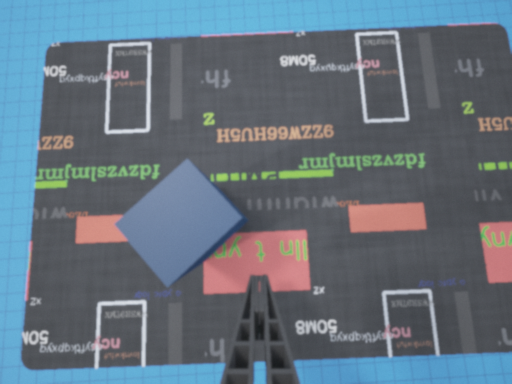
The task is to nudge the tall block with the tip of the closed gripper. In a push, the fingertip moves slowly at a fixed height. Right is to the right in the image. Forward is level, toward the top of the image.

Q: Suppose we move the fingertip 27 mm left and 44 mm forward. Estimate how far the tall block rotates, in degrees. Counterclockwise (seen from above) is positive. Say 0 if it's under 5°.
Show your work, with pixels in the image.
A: The push goes from [259, 288] to [211, 206].
In the image, it goes mostly up.
The center of mass is at [197, 221].
The push's line passes right of the center of mass.
Pushing up, right of the center of mass, turns it counterclockwise.
Answer: 30

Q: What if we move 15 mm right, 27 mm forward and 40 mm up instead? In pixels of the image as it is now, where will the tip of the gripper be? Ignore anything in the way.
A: [296, 241]

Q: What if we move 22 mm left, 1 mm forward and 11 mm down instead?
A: [221, 282]
